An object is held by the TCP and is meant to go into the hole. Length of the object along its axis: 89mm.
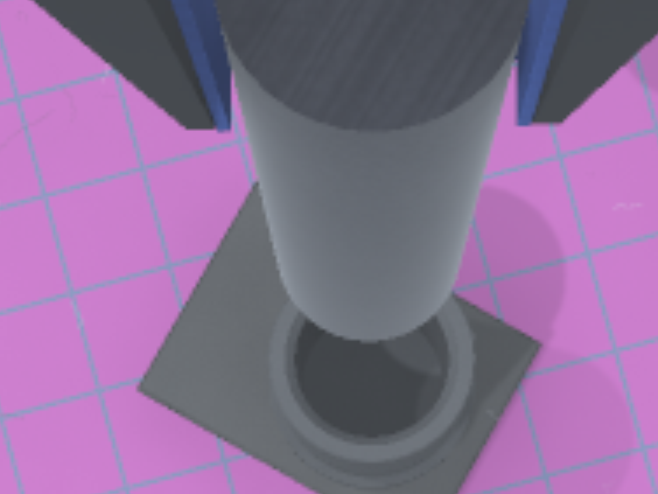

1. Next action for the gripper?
It's lined up and straight, so push it straight in.
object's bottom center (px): (368, 249)
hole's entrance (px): (371, 358)
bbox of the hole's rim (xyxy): [294, 281, 449, 435]
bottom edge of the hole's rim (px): (371, 436)
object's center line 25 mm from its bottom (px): (369, 198)
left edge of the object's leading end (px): (276, 249)
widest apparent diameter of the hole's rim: 156 px
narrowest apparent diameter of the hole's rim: 154 px
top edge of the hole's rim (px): (371, 280)
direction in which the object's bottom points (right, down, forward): [-0.01, 0.03, 1.00]
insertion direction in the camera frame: [0.00, 0.02, 1.00]
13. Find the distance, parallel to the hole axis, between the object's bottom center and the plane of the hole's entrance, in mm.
Hard to tell when looking along the axis: about 73 to 104 mm. A look from the side would settle it.
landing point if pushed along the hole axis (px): (371, 356)
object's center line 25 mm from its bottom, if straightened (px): (367, 200)
